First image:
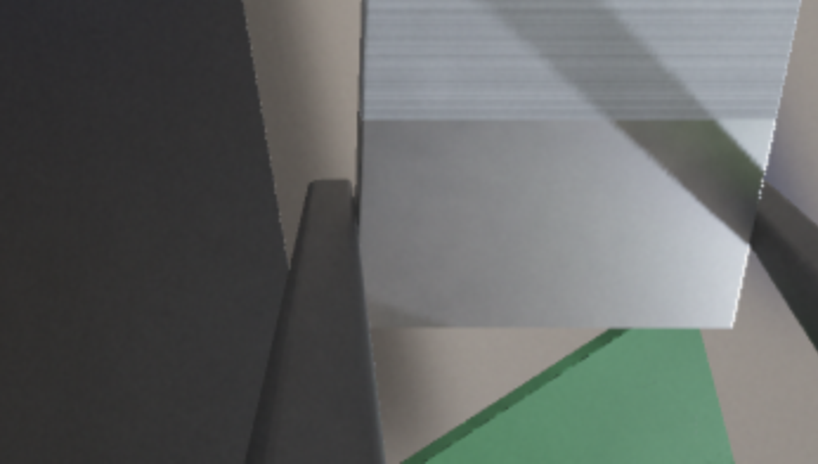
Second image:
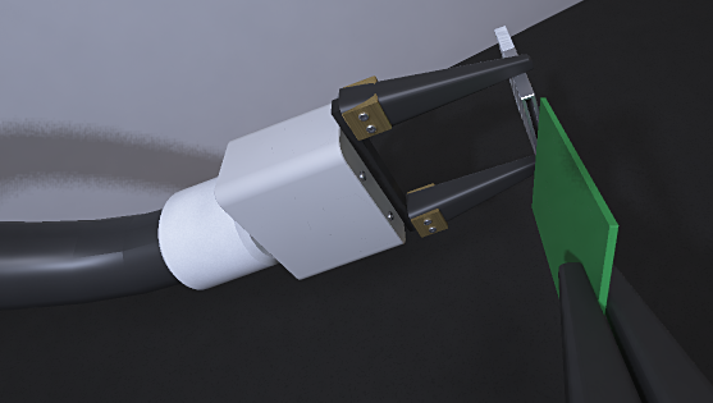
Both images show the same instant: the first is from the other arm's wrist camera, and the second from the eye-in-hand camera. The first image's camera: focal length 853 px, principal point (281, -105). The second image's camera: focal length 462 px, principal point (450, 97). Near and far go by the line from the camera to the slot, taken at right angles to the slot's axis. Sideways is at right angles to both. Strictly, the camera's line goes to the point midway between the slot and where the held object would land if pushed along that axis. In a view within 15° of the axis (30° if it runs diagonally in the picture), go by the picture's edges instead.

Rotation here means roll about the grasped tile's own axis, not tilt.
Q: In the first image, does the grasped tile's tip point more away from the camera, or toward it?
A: toward
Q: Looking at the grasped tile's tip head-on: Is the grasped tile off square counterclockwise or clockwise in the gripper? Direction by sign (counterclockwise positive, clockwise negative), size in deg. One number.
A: 0
